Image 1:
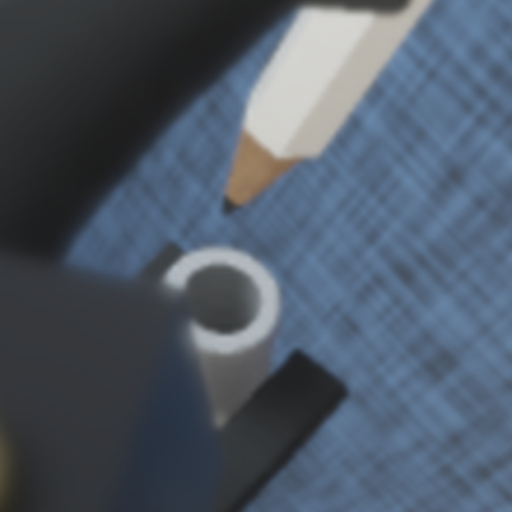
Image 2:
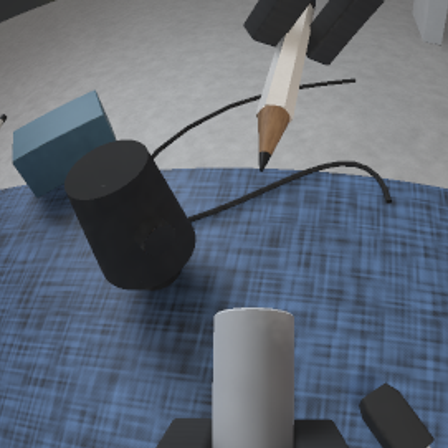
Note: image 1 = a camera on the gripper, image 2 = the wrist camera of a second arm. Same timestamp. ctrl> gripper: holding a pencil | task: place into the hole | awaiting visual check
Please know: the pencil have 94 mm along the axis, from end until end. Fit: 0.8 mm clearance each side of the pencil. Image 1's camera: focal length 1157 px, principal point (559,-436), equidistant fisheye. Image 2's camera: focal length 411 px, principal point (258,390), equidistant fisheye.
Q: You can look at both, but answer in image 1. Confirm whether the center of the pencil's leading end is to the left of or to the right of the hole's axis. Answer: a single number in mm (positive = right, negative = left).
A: -0.4
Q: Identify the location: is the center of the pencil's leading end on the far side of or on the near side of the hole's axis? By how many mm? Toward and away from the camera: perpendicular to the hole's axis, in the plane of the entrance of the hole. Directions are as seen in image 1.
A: Near side, 2.1 mm
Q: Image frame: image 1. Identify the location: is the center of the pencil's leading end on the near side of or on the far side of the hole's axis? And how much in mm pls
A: Near side, 2.1 mm
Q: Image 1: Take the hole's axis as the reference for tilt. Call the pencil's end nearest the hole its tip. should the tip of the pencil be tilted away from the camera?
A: yes
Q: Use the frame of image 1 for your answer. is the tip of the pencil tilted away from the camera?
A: no
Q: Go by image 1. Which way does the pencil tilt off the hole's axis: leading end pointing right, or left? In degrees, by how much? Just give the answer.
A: Left, 15.4°
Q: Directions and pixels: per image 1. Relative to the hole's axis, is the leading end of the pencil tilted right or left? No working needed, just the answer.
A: Left
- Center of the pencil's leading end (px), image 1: (224,213)
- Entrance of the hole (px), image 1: (221,298)
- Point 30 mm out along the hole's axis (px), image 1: (230,187)
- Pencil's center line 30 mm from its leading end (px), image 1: (340,40)
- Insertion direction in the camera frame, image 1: [-0.25, 0.84, 0.48]
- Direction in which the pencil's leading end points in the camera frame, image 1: [-0.49, 0.81, 0.33]
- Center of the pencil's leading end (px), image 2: (261,170)
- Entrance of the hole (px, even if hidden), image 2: (254,315)
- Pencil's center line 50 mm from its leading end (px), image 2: (290,51)
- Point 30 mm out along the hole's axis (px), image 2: (255,167)
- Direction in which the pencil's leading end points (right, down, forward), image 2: [-0.16, 0.95, -0.25]
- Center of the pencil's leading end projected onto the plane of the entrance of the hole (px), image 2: (260,313)
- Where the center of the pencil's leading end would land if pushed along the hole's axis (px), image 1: (217,314)
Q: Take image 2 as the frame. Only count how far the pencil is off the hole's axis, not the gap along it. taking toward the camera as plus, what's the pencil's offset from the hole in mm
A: +1.8 mm
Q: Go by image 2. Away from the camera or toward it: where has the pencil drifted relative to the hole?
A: Toward it
